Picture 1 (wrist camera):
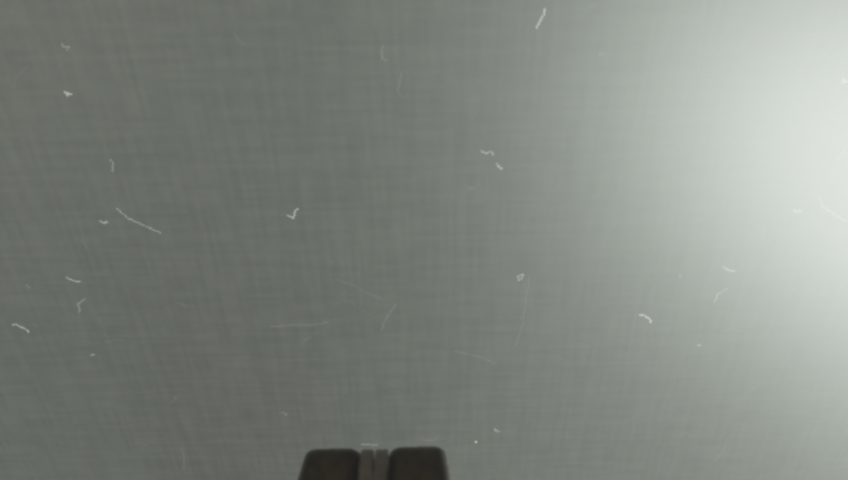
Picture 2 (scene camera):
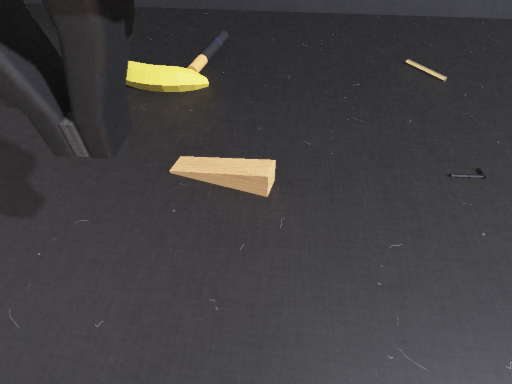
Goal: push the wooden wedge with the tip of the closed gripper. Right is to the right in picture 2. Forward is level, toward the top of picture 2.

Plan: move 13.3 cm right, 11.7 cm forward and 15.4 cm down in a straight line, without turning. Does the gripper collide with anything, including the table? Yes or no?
Yes
